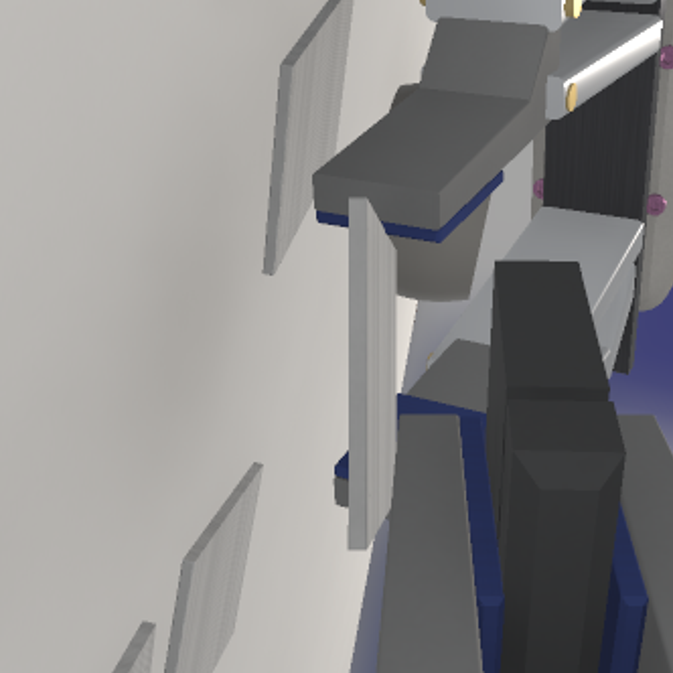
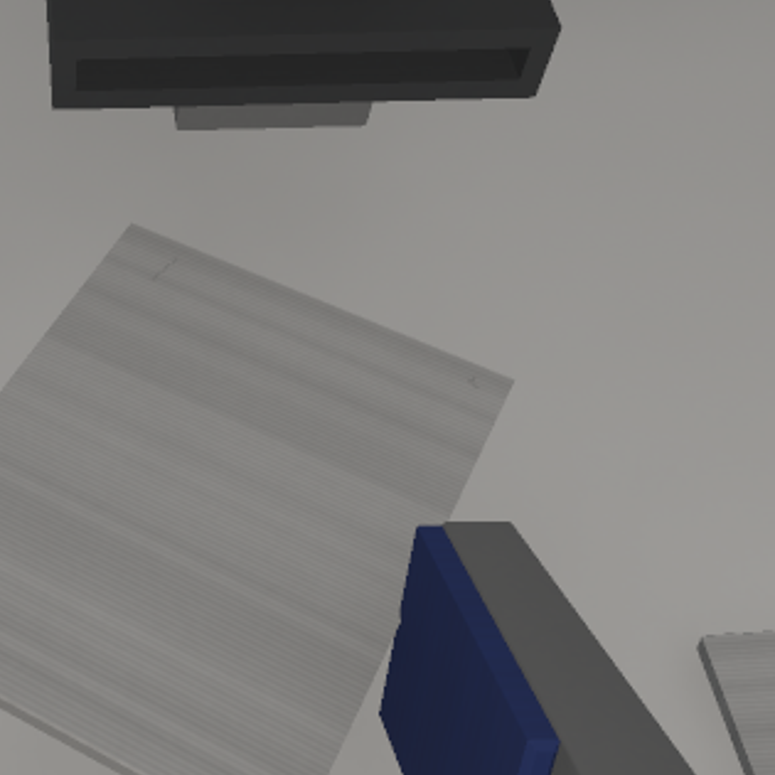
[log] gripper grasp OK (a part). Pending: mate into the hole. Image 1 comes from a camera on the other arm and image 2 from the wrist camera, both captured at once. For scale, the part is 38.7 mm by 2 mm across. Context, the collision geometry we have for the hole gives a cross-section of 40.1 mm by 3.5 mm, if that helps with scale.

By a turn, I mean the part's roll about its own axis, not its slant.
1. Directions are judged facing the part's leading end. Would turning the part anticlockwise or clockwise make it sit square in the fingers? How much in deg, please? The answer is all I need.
0°
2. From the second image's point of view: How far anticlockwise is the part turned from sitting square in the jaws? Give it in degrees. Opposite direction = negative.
0
